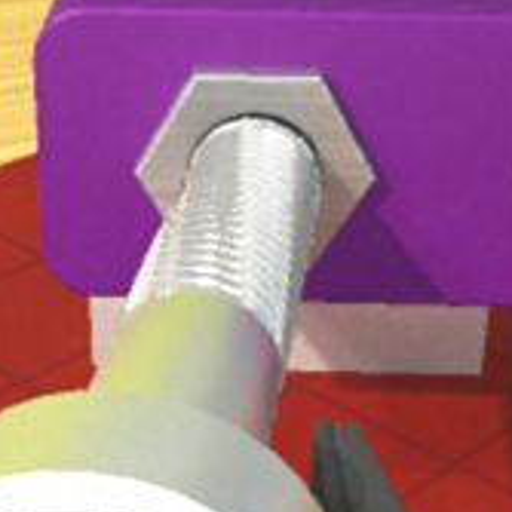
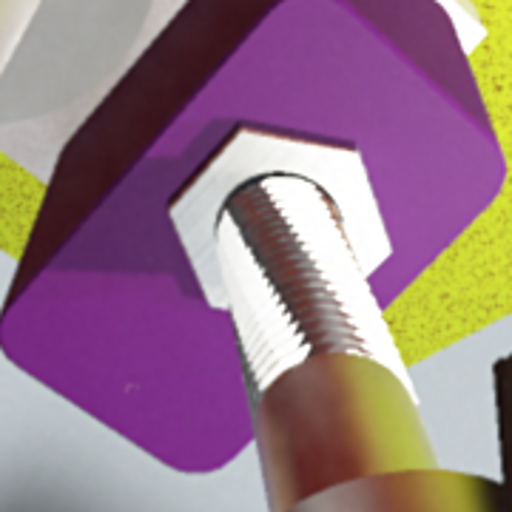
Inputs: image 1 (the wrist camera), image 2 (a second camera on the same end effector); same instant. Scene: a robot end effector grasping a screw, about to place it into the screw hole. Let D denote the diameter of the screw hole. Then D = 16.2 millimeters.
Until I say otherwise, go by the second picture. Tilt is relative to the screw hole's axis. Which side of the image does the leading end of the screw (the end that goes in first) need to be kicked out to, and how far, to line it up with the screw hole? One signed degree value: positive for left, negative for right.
-6°
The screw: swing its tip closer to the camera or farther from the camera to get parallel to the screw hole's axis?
closer
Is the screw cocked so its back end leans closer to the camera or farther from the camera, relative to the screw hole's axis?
closer
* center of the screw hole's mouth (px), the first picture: (254,177)
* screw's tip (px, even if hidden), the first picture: (254,182)
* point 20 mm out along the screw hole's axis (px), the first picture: (253,254)
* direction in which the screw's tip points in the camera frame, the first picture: [0.14, -0.46, 0.88]
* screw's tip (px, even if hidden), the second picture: (280,235)
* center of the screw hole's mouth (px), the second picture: (280,232)
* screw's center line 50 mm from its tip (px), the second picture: (340,438)
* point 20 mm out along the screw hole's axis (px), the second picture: (280,306)
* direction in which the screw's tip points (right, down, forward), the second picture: [-0.24, -0.50, 0.83]
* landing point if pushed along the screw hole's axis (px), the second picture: (280,231)
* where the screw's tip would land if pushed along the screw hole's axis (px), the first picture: (254,178)
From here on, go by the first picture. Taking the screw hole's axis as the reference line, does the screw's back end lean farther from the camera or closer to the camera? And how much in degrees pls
closer, 3°
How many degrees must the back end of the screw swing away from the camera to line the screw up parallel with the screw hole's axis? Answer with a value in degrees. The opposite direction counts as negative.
3
